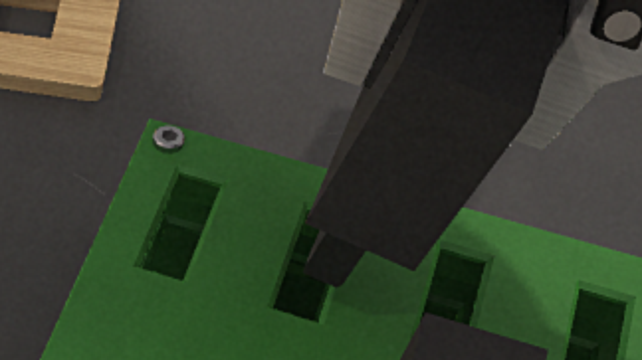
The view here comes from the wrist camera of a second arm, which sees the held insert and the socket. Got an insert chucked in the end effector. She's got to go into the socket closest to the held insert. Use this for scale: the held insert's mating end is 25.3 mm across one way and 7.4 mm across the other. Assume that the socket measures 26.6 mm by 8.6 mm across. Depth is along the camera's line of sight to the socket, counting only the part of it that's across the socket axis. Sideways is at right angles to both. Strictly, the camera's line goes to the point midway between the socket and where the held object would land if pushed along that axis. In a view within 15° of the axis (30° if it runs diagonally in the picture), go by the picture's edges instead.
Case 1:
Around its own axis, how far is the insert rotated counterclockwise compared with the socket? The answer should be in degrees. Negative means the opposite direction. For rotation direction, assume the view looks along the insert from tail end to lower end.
-3

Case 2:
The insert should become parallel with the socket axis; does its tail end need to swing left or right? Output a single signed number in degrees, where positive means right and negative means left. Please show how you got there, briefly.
Lower end at (336, 238)
50 mm back along its center line: (475, 23)
If it were straight, that would be at (429, 14)
The difference has a component of 45.9 px right
At about 6.89 px/mm, that's 45.9 / 6.89 = 6.7 mm
Its tail end leans asin(6.7 / 50) = 8° that way, so its lower end points left
Answer: -8

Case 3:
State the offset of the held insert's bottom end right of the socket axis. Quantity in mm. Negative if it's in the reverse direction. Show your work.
Lower end at (336, 238), socket at (314, 260)
Gap along the axis ≈ 7.4 mm
Pushed straight in, it lands at (325, 264)
Its miss has a component of 11.9 px right
Scale that way ≈ 5.44 px/mm
Offset = 11.9 / 5.44 = 2.2 mm
Answer: 2.2

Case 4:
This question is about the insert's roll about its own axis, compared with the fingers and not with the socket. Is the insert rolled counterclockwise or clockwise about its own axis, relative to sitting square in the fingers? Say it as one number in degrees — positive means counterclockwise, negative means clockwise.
-3
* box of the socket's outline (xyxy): [273, 205, 352, 319]
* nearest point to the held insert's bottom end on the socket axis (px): (324, 234)
